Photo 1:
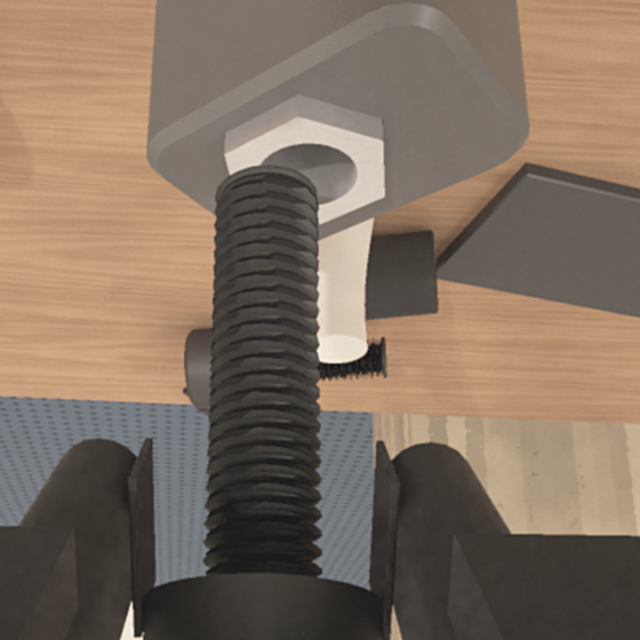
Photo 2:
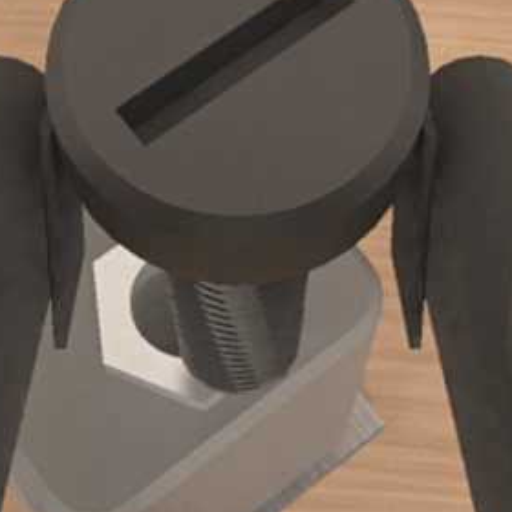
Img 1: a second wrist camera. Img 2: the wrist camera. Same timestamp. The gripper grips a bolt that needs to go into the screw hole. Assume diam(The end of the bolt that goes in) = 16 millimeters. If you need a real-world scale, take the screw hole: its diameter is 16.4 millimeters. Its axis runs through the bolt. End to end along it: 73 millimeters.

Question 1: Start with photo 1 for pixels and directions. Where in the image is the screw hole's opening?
(307, 176)
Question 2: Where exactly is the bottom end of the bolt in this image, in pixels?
(267, 195)
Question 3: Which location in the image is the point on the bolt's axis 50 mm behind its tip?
(263, 508)
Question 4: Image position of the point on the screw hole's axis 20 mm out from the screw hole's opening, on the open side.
(307, 283)
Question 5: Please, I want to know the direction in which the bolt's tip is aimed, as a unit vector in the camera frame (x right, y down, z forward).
[0.02, -0.94, 0.35]
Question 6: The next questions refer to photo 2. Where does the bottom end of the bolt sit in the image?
(237, 336)
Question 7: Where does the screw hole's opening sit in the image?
(189, 300)
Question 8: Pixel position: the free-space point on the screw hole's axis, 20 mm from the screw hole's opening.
(184, 247)
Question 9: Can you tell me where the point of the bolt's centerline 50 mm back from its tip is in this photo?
(237, 176)
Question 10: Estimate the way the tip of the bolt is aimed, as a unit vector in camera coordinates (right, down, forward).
[0.00, 0.41, 0.91]
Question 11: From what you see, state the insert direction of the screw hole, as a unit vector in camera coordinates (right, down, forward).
[0.00, 0.41, 0.91]
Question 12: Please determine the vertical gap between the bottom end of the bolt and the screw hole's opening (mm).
9.6 mm
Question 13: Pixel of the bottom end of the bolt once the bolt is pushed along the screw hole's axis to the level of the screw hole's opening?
(237, 358)
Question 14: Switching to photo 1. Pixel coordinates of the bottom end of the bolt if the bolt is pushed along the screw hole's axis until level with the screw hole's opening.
(267, 143)
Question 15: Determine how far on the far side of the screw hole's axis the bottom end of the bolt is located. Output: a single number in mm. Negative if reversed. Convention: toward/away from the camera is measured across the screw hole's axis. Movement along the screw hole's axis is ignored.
-8.3
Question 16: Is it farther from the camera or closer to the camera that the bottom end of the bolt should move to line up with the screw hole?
farther
